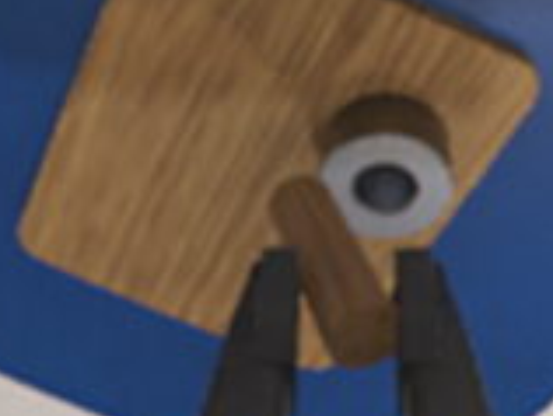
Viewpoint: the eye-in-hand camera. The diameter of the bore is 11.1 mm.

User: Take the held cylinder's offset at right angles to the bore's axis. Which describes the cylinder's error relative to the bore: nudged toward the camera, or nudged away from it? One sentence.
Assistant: It's nudged toward the camera.

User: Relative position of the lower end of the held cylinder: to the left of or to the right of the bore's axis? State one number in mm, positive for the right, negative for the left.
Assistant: -13.7

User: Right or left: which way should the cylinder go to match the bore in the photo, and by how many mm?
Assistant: Right, 13.7 mm

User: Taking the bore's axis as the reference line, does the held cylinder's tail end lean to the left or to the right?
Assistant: right

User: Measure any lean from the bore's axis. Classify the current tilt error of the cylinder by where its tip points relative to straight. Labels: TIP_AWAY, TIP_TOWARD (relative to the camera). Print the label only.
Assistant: TIP_AWAY

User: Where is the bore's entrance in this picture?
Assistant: (385, 189)

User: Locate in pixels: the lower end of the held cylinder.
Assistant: (300, 203)

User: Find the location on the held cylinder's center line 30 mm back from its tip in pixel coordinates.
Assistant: (354, 316)

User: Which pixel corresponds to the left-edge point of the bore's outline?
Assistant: (353, 187)

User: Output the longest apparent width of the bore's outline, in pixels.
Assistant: 63 px

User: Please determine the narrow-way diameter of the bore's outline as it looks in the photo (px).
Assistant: 48 px

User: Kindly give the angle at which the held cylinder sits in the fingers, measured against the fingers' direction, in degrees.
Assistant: 18.6 degrees

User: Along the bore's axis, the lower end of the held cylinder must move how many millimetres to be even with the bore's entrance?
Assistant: 16.8 mm

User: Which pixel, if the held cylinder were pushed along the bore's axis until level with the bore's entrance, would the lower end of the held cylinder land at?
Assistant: (309, 141)

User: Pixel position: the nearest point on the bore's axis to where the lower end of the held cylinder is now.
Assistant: (382, 253)
